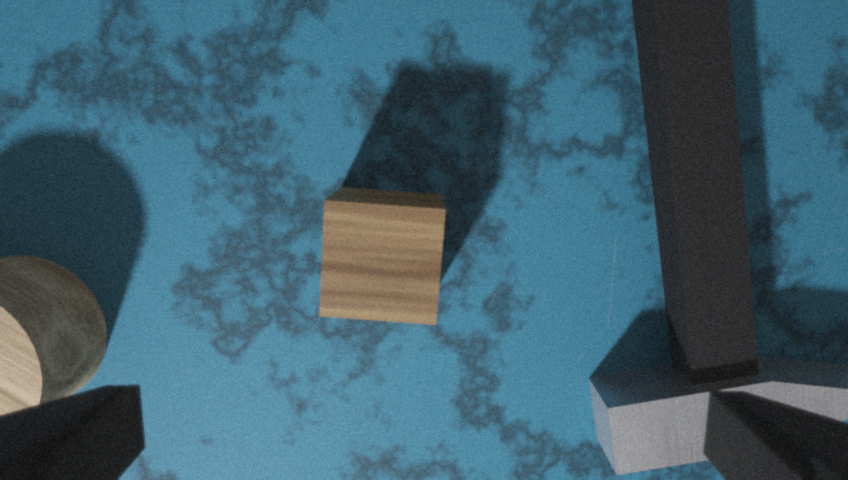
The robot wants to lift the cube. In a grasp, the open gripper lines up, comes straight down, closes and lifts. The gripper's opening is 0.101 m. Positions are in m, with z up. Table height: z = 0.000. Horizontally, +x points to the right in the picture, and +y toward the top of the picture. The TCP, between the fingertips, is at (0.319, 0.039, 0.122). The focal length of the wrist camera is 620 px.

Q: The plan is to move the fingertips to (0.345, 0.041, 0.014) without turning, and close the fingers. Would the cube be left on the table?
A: Yes

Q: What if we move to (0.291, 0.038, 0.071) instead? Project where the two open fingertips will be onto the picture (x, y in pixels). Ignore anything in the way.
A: (125, 329) and (510, 332)

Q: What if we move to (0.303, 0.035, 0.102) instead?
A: (114, 388) and (587, 393)

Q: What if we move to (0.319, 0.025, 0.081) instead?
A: (222, 391) and (627, 395)

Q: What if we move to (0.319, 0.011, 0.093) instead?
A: (209, 468) and (640, 473)
